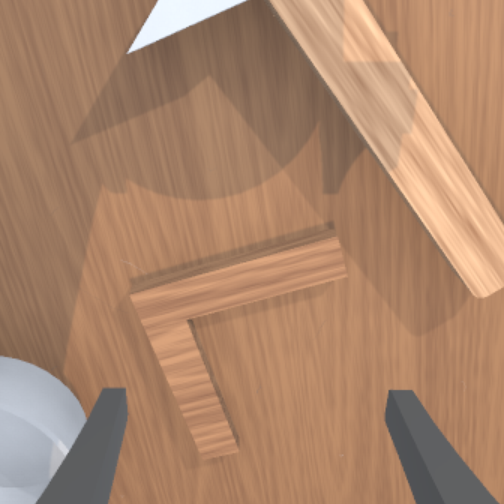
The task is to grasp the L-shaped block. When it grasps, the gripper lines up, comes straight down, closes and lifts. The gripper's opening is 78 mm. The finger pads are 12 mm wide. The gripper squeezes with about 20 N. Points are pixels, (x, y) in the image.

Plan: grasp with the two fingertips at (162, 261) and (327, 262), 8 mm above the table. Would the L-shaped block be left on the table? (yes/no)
yes
